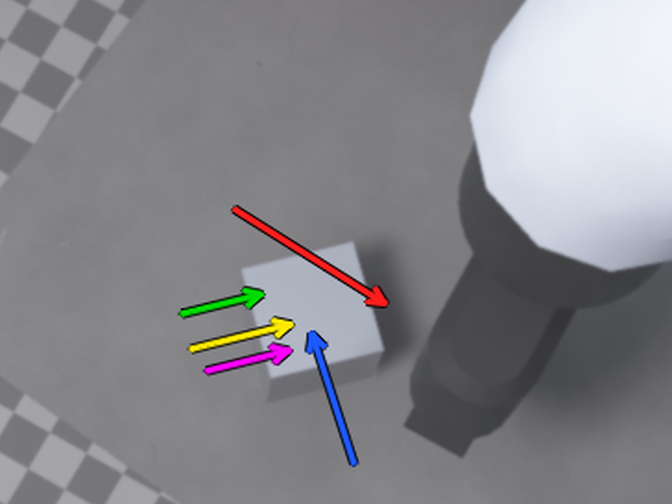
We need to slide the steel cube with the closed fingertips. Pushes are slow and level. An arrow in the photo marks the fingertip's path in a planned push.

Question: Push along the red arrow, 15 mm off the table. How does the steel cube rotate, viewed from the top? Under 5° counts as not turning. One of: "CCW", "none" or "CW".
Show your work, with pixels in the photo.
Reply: The push goes from (235, 209) to (384, 303).
In the photo, it goes mostly right.
The center of mass is at (308, 324).
The push's line passes above the center of mass.
Pushing right, above the center of mass, turns it clockwise.
Answer: CW
